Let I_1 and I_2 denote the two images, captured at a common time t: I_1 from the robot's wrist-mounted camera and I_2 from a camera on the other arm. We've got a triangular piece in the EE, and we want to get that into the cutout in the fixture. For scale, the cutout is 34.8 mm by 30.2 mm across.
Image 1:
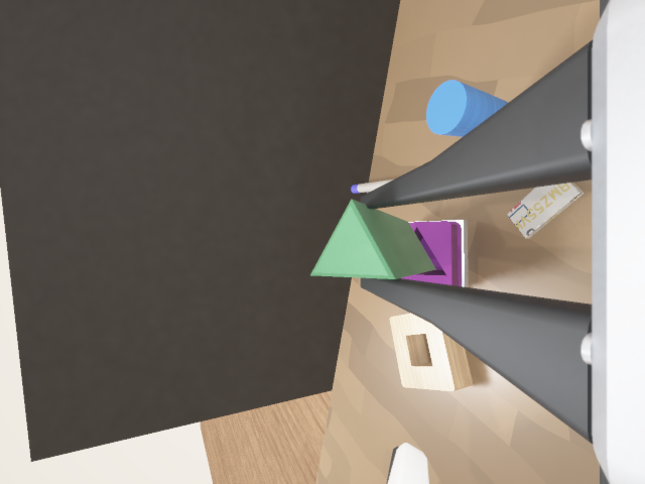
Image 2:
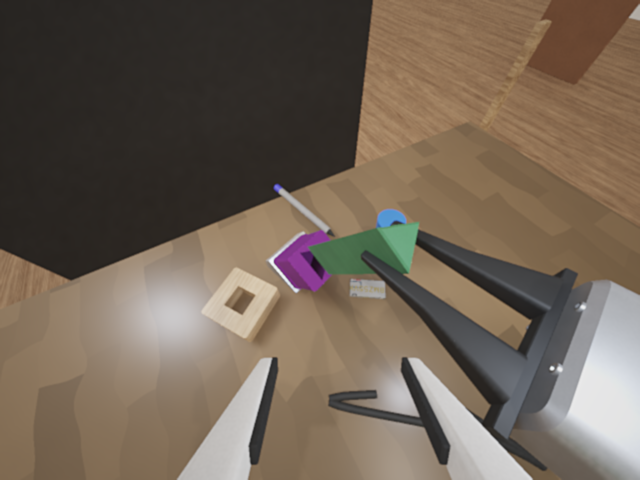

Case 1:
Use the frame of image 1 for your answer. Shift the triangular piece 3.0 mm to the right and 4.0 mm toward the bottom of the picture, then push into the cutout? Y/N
No. Swing the triangular piece's back end 2° toward the bottom of the picture, pivoting on its tip. Then make that move, and slide it straight in.
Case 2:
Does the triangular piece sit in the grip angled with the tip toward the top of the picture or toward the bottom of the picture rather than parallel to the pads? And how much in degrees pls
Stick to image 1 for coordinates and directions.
2° down
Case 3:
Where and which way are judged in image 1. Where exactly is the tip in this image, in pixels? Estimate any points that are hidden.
(408, 253)
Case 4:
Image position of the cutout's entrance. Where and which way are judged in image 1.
(417, 258)
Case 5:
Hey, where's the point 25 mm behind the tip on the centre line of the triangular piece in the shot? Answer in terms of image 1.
(398, 252)
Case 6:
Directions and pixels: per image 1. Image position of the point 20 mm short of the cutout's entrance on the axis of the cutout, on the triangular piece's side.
(410, 260)
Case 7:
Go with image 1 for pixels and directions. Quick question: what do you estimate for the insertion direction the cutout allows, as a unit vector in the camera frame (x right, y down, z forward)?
[0.43, 0.00, 0.91]
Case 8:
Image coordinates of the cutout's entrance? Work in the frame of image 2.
(318, 260)
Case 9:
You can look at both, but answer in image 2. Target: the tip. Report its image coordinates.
(324, 254)
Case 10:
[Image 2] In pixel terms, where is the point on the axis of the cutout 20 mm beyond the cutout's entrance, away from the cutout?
(327, 259)
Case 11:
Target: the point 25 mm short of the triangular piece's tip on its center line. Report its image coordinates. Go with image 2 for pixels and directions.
(338, 252)
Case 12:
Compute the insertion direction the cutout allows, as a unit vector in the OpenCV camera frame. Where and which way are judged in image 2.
[-0.41, 0.10, 0.91]
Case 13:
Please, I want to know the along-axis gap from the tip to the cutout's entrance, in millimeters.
11.6
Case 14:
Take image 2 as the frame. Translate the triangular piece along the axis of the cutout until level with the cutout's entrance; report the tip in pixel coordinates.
(319, 254)
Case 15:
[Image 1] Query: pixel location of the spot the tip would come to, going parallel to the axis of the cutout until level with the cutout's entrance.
(412, 252)
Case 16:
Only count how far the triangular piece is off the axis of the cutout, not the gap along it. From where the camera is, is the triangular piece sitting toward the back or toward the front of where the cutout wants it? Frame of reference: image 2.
back
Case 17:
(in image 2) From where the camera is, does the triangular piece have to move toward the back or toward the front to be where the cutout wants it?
front
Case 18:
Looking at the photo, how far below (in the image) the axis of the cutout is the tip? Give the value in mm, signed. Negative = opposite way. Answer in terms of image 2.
-4.7
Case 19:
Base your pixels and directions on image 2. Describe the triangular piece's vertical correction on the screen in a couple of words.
Move it down
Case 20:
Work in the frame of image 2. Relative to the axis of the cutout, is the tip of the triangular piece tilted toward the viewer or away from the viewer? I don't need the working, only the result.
toward
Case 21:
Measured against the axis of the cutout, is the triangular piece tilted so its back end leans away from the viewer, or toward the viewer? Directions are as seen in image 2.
away
